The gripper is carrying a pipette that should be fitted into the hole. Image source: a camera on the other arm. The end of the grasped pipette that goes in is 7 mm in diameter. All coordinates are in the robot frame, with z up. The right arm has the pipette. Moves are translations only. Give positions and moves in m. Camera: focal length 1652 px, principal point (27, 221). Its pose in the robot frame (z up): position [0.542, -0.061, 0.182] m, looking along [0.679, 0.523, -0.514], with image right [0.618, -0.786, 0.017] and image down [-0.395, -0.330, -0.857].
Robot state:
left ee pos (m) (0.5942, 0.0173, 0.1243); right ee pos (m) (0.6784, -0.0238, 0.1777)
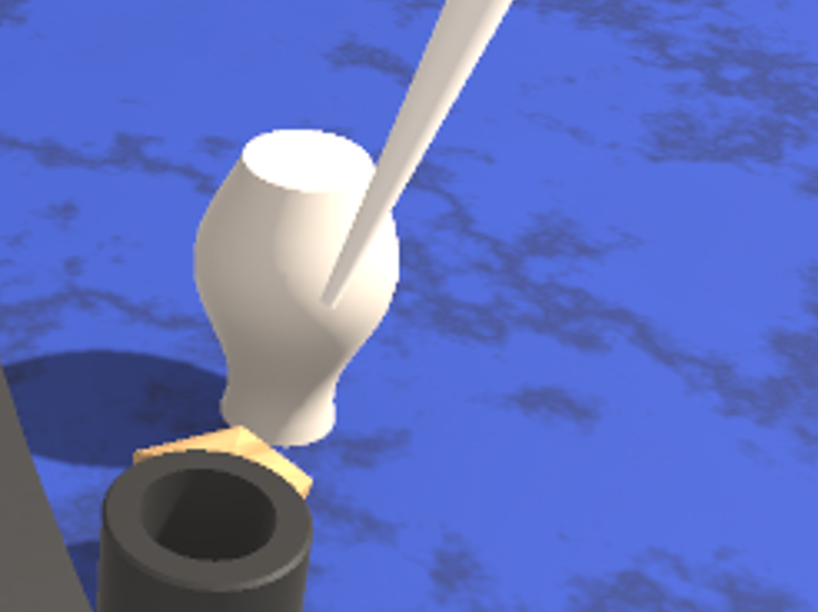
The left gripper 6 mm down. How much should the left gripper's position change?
(0.0000, 0.0000, -0.0060)
